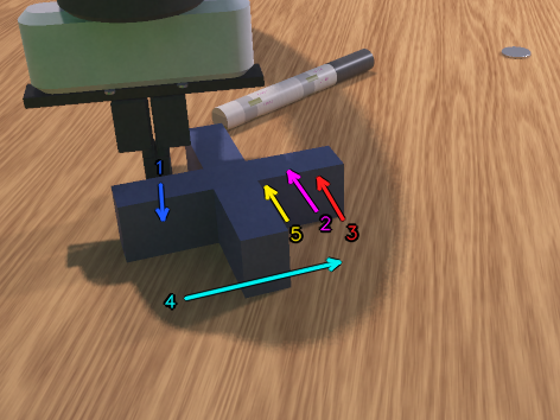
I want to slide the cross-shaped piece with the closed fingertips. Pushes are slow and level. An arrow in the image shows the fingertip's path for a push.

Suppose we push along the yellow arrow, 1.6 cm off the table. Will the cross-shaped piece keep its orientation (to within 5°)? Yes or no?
No
